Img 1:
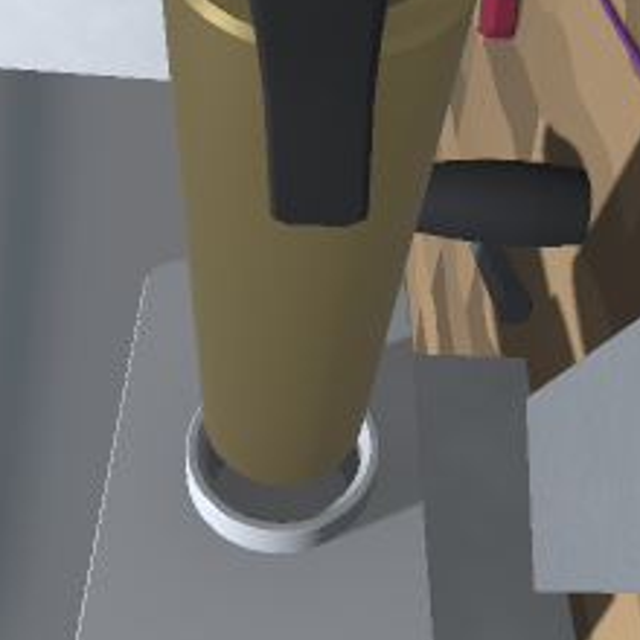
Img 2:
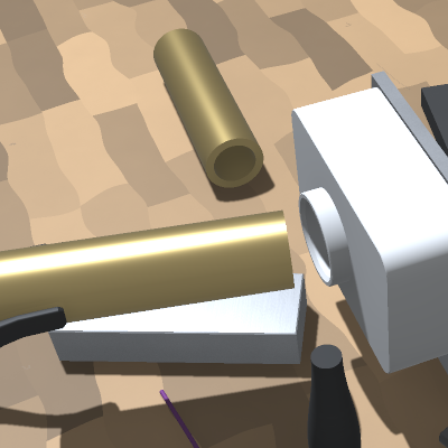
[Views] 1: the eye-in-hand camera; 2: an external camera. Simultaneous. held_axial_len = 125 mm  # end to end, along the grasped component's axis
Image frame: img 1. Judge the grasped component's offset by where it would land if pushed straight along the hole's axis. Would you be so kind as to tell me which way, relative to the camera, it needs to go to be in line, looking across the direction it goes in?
Toward the camera
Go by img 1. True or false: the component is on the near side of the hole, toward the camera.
False
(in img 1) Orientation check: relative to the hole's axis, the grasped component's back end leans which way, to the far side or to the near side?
near side
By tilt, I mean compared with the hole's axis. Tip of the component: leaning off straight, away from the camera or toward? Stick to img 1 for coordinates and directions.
Away
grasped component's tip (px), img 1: [285, 406]
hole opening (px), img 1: [284, 442]
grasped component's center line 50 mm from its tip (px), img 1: [295, 289]
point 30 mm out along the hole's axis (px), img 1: [291, 360]
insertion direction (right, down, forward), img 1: [-0.14, 0.71, 0.69]
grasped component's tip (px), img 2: [288, 249]
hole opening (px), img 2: [314, 240]
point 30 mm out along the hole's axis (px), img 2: [249, 259]
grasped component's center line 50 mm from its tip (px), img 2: [172, 266]
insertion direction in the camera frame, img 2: [0.93, -0.29, 0.22]
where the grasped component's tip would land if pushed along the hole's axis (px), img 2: [315, 241]
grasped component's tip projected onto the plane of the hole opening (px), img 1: [282, 438]
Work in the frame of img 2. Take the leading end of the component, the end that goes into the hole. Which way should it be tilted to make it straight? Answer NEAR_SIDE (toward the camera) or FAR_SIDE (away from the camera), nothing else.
FAR_SIDE
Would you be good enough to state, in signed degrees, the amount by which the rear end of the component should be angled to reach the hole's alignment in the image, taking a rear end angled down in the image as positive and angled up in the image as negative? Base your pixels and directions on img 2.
+8°
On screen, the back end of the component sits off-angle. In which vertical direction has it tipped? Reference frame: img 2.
Up
